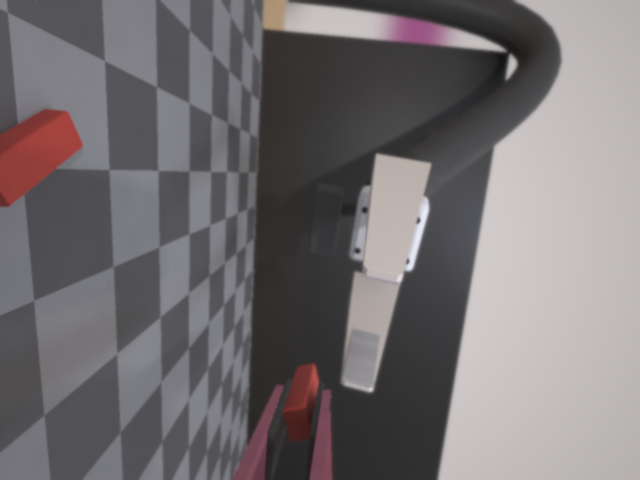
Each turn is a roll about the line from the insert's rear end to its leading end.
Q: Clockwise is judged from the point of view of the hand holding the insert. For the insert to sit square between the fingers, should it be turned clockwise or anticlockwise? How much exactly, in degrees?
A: clockwise, 17 degrees

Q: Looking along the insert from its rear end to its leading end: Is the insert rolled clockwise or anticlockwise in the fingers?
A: anticlockwise
